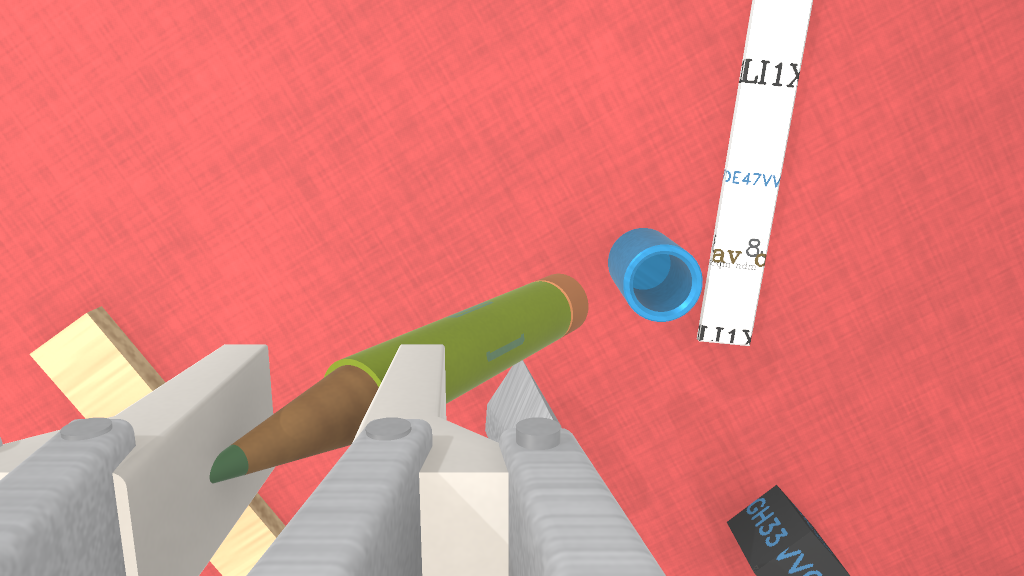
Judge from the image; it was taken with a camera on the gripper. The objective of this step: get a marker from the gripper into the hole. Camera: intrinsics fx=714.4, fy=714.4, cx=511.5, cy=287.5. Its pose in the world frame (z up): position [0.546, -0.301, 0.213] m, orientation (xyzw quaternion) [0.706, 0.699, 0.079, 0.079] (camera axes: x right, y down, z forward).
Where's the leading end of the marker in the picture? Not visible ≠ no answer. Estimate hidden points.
(562, 302)
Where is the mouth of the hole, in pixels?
(663, 284)
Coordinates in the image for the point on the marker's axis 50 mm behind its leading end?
(437, 363)
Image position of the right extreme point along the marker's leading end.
(586, 305)
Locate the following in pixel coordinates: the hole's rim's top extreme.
(664, 254)
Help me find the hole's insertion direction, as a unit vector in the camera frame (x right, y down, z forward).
[0.00, -0.22, 0.98]
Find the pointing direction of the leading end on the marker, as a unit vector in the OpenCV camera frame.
[0.52, -0.20, 0.83]
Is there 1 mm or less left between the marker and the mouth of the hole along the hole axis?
no
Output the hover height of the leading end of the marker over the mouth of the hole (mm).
12.9 mm
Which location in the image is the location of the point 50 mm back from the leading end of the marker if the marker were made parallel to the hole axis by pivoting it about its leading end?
(583, 372)
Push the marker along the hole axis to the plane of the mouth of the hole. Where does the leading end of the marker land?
(559, 290)
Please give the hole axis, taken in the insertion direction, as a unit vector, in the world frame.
[0.00, 0.00, -1.00]
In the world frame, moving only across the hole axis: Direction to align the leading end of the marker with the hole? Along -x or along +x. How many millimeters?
-x, 1.4 mm
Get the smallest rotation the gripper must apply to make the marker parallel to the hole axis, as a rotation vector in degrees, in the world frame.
[-31, -1, 0]
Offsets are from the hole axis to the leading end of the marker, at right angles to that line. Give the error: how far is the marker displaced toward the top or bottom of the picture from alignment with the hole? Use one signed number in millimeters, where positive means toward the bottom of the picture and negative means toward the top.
+1.6 mm
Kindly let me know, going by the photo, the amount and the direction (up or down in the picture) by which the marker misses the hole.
Down, 1.6 mm
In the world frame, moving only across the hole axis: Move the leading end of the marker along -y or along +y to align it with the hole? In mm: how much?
+y, 26.7 mm
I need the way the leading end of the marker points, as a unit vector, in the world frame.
[-0.01, 0.52, -0.86]
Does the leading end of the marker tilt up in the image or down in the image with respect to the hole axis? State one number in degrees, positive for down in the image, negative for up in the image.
-1
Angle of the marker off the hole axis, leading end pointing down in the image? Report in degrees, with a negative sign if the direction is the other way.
-1
